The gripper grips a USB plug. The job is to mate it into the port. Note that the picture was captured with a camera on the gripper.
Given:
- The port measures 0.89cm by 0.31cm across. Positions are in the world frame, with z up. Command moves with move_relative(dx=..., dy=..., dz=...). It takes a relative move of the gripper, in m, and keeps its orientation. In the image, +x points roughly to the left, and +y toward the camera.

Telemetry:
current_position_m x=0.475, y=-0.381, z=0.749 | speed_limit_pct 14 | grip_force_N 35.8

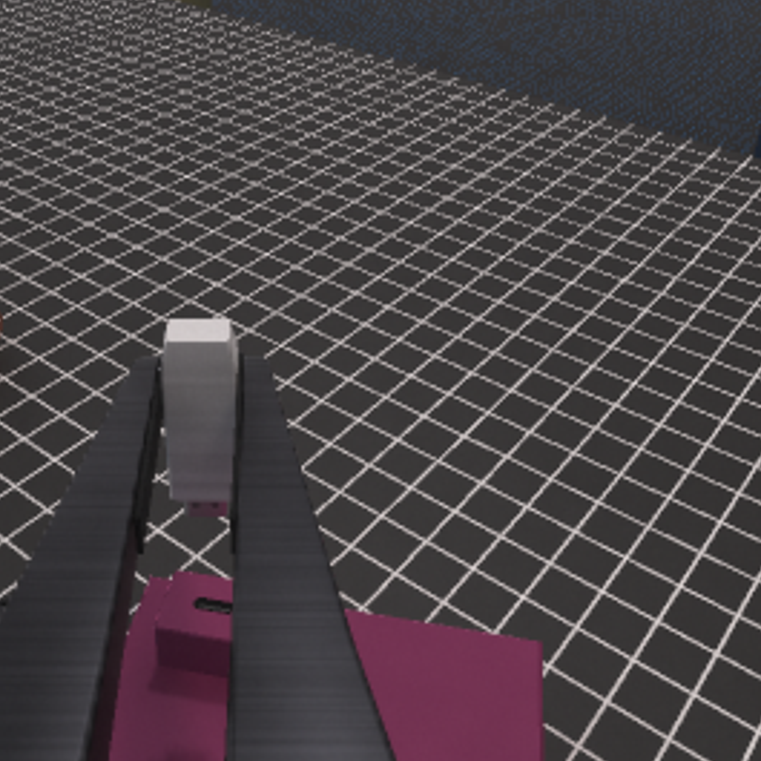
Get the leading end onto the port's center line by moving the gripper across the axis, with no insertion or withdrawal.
move_relative(dx=-0.001, dy=-0.003, dz=0.000)
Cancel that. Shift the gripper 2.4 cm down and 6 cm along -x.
move_relative(dx=-0.060, dy=0.000, dz=-0.024)
